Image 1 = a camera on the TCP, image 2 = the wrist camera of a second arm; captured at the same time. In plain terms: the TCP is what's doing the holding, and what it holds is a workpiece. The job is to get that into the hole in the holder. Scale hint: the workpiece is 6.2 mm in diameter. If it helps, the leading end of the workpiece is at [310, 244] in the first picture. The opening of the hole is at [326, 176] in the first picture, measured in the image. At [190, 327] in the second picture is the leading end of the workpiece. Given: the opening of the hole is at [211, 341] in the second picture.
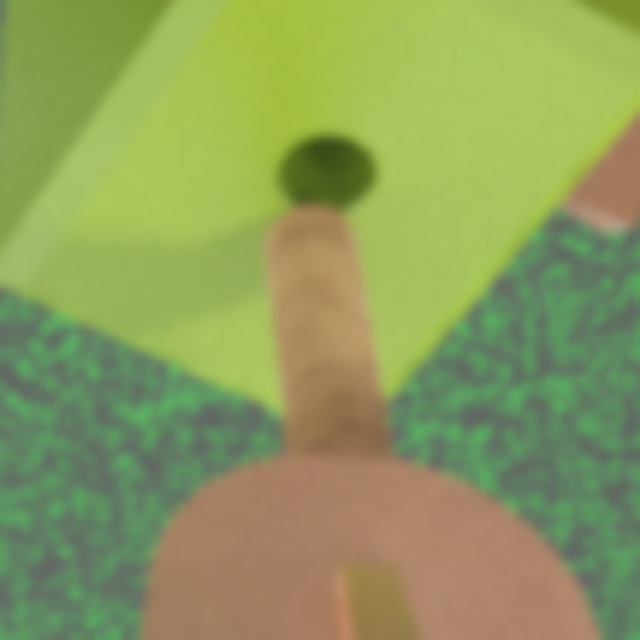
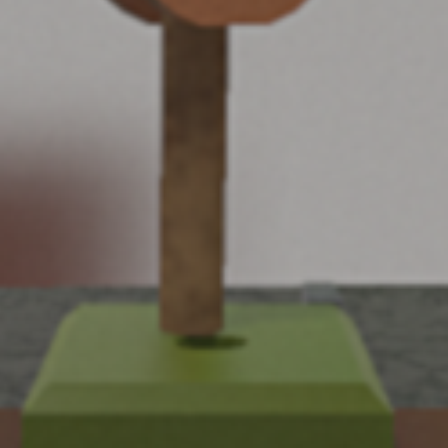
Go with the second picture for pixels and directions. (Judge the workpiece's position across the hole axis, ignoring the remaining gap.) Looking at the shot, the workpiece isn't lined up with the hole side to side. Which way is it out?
Left
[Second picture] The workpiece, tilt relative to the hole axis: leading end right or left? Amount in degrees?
Left, 1 deg
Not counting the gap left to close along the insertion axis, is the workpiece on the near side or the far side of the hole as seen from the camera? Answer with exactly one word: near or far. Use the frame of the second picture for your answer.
far
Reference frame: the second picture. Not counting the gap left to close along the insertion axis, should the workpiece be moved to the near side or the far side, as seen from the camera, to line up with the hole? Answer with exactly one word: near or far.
near
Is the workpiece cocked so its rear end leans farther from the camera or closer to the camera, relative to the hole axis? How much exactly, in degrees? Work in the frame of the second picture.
Closer, 2 deg
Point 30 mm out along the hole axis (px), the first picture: [373, 509]
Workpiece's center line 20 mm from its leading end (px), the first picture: [338, 444]
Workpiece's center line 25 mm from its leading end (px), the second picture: [195, 60]
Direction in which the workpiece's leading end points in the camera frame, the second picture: [-0.02, 0.97, 0.24]
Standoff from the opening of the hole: 0 mm
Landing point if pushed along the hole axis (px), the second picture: [190, 330]
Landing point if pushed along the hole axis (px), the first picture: [309, 241]
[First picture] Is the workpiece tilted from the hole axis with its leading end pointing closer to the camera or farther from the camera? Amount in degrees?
Farther, 2 deg
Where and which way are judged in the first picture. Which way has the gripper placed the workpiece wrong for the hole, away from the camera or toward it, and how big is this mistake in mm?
Away from the camera, 5 mm.
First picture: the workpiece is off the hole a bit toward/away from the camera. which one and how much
away, 5 mm
